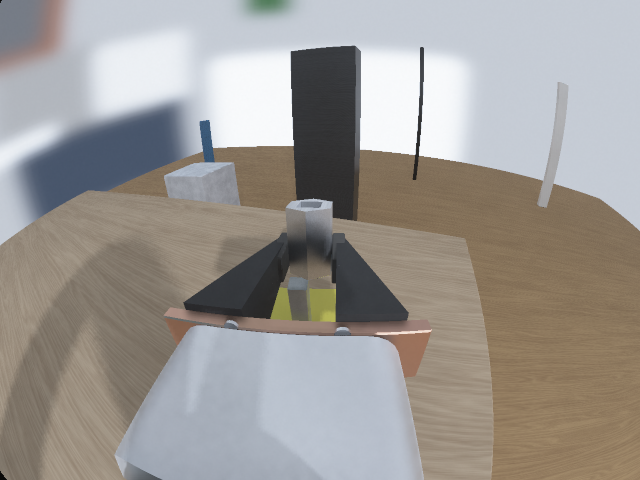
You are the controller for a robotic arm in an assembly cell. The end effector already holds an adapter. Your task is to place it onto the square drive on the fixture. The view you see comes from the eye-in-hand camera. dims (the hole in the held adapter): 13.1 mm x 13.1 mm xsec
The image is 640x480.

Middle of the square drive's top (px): (298, 283)
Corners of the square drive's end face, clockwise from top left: (290, 277), (308, 277), (306, 290), (286, 289)
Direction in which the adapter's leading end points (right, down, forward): [0.01, 0.93, 0.38]
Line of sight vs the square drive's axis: 49 degrees
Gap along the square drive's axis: 13 mm
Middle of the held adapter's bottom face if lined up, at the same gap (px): (296, 268)
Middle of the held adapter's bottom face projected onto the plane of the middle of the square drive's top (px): (312, 284)
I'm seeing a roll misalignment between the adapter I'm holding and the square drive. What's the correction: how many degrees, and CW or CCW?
3° CCW
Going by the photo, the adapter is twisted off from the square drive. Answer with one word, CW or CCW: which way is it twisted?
CW
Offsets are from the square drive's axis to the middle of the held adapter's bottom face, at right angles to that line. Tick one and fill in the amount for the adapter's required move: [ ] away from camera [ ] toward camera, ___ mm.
Away from camera, 2 mm
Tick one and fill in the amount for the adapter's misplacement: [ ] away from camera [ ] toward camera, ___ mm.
Toward camera, 2 mm
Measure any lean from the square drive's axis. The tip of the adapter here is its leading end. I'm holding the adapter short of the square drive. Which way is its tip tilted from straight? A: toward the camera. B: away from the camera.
A
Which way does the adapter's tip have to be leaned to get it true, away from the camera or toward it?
Away
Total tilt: 8 degrees
